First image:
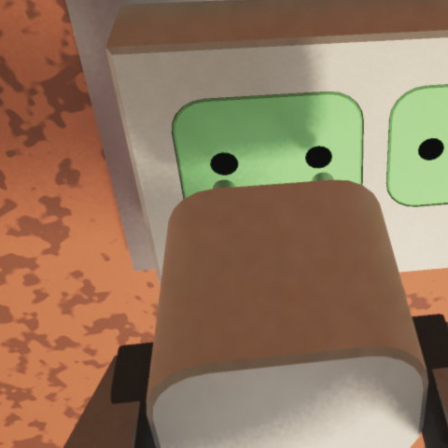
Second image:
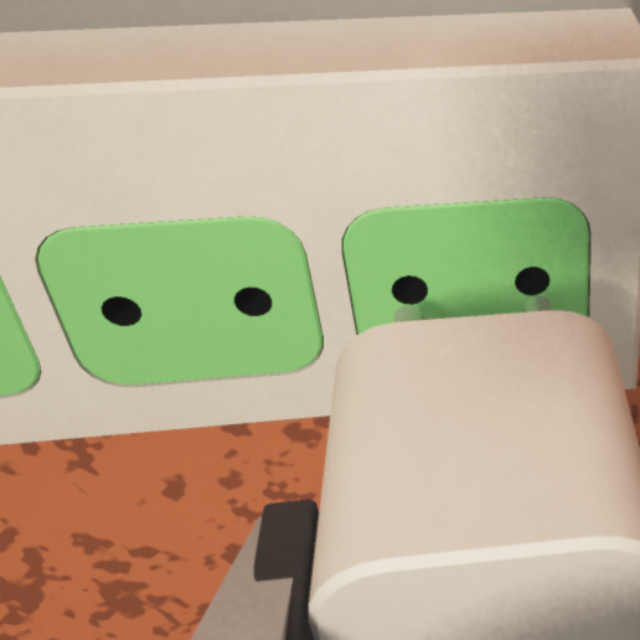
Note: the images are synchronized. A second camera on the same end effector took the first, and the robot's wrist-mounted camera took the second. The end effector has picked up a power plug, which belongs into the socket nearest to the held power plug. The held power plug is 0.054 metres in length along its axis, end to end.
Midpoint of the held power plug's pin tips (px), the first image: (273, 183)
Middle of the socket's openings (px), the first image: (271, 160)
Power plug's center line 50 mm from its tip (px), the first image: (290, 397)
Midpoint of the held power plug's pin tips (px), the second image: (473, 310)
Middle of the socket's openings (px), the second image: (471, 285)
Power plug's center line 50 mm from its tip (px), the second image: (494, 597)
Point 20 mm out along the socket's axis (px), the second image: (478, 370)
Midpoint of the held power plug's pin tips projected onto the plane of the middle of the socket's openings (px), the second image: (471, 282)
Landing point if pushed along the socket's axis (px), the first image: (272, 163)

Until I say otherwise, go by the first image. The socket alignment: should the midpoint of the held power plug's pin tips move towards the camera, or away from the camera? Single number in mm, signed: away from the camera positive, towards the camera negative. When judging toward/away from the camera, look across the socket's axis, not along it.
-0.6

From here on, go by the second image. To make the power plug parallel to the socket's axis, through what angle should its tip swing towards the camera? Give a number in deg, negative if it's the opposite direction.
0
